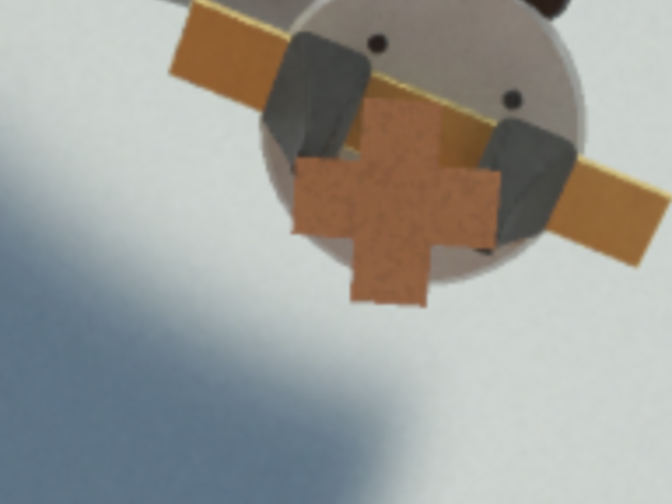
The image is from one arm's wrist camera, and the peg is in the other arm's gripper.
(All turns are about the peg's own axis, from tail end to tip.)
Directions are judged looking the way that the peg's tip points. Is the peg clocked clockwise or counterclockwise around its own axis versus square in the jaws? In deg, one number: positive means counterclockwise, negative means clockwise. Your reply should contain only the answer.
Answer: -18

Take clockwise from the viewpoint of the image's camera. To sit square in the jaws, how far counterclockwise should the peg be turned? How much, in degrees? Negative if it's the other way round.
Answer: -18
